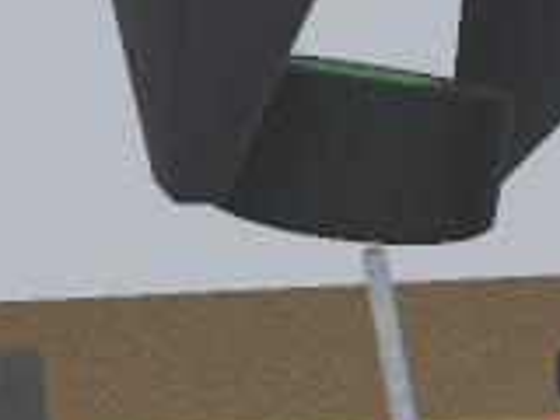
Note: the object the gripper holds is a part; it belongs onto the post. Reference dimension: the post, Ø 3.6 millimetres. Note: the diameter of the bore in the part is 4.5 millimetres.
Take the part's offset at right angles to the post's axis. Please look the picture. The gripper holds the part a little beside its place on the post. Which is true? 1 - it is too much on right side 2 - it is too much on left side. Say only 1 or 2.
2
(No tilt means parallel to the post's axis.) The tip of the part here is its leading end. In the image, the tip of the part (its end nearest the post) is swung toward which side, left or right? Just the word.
left
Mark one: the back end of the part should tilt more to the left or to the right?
left
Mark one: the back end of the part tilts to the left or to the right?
right
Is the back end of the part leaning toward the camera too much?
Yes
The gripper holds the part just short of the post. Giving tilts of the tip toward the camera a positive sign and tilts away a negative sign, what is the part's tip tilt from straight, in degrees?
-3°
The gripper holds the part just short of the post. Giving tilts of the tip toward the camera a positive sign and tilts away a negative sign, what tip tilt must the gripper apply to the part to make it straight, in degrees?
+3°
